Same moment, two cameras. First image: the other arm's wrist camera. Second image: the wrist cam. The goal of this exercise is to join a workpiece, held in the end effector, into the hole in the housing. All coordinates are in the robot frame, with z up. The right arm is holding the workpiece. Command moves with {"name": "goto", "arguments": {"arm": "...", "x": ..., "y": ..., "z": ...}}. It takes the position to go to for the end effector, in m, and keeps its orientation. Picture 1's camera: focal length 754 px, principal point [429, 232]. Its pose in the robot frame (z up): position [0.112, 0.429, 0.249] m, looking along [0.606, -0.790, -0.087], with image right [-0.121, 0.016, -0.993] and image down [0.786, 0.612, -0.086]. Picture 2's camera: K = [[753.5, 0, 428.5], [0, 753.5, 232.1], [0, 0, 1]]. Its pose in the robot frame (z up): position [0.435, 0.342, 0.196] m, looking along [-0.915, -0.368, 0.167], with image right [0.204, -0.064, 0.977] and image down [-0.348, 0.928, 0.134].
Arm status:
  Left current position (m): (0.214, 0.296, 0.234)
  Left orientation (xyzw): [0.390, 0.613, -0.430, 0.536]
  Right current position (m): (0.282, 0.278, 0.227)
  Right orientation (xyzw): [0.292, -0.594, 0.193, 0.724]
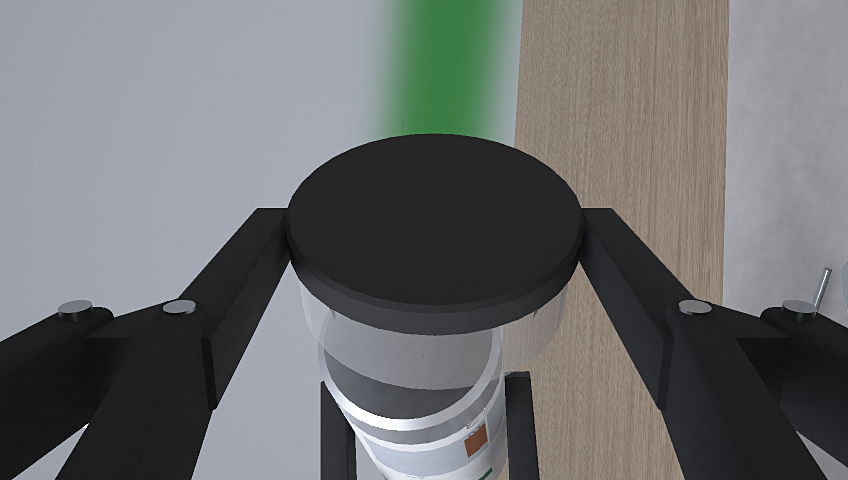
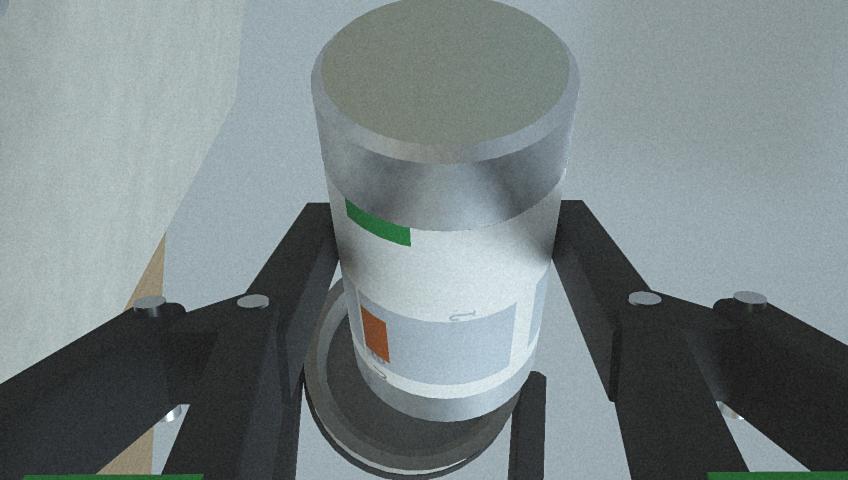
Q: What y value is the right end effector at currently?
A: 0.278
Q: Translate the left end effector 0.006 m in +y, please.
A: {"name": "goto", "arguments": {"arm": "left", "x": 0.214, "y": 0.302, "z": 0.234}}
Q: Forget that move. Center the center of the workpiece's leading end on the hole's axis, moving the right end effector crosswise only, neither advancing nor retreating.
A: {"name": "goto", "arguments": {"arm": "right", "x": 0.281, "y": 0.278, "z": 0.220}}
